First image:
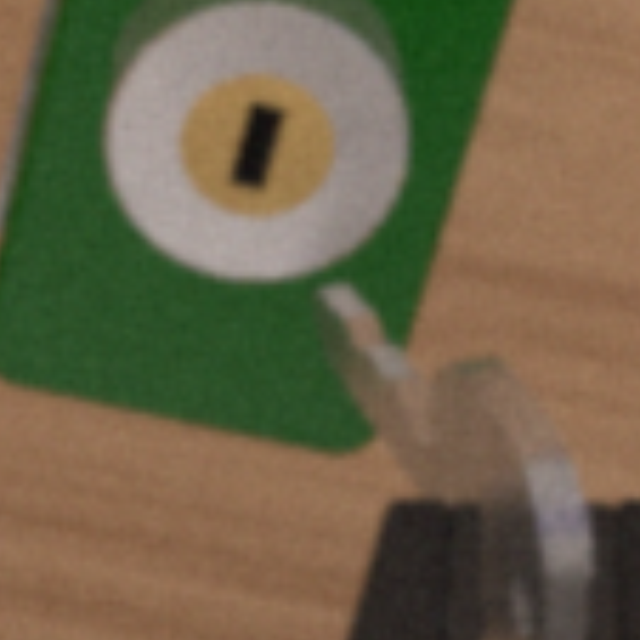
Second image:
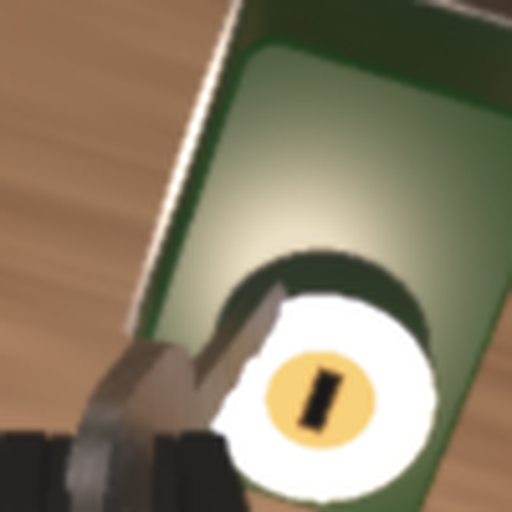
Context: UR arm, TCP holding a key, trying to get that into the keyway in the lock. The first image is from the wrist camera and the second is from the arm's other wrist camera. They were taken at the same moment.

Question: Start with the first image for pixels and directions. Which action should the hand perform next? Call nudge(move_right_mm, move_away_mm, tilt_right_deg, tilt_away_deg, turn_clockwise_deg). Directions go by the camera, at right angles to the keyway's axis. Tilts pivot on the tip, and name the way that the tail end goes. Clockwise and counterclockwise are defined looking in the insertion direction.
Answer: nudge(-5.6, -13.4, -15, 1, 17)
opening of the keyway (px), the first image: [257, 146]
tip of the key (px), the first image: [326, 299]
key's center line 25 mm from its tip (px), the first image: [417, 426]
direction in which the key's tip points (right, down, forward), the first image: [-0.35, -0.38, 0.86]
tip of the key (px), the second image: [274, 299]
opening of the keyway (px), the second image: [320, 400]
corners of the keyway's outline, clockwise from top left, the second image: [318, 366], [345, 374], [322, 434], [296, 425]
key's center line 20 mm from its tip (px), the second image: [218, 375]
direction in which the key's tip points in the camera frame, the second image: [0.35, -0.35, 0.87]
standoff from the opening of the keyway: 2.8 mm
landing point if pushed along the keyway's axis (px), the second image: [275, 289]
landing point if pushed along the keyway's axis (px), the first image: [326, 285]
